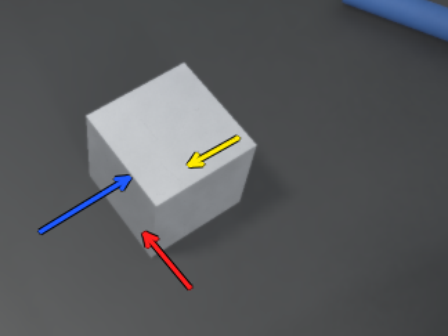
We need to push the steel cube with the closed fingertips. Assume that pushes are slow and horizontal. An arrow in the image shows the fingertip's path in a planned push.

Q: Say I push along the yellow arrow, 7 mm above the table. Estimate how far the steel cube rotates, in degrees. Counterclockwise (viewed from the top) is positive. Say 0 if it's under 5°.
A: 0

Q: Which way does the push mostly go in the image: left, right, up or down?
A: left

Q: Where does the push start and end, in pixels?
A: From (237, 138) to (189, 164)
